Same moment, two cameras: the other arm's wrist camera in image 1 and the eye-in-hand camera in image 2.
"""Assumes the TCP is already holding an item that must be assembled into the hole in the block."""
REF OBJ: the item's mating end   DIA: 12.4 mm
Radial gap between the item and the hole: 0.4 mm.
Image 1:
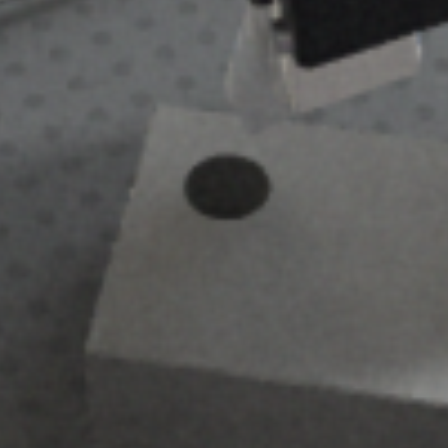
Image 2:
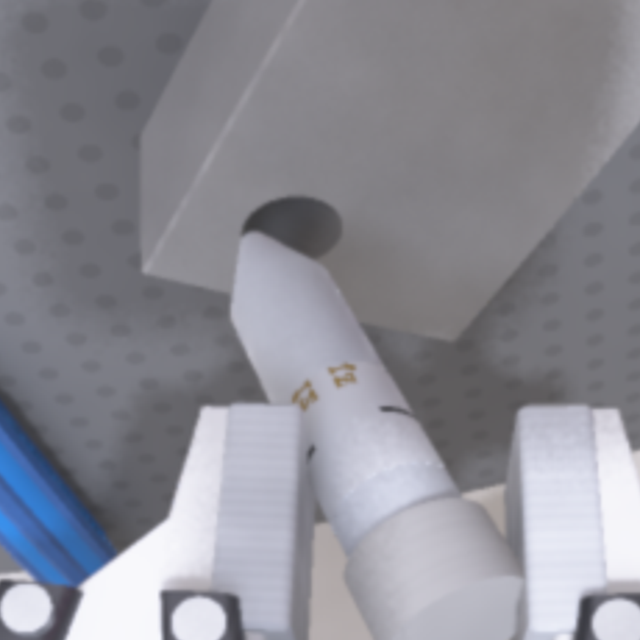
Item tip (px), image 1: (252, 125)
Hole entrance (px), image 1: (227, 186)
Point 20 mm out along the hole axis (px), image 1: (223, 96)
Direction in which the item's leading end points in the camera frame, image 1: [-0.12, 0.59, 0.80]
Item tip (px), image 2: (252, 242)
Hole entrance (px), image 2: (292, 231)
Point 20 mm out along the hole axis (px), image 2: (310, 356)
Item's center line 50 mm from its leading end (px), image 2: (424, 563)
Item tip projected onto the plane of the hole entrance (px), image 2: (248, 204)
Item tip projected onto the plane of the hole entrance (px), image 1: (253, 152)
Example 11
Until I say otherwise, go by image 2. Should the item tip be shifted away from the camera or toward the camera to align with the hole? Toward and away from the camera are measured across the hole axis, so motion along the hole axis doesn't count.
Away
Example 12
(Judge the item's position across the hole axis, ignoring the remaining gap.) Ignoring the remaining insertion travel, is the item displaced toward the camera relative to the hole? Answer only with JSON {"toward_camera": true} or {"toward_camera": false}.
{"toward_camera": true}
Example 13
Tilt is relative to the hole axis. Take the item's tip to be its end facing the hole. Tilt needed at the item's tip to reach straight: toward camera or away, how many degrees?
Toward, 7°
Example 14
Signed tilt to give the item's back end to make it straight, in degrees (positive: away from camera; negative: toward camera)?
+7°
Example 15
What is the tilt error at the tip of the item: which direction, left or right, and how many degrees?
Left, 14°
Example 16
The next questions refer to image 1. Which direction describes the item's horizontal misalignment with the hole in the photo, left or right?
Right
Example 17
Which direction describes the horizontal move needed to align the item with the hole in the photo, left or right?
Left
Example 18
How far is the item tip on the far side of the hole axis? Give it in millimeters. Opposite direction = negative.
7
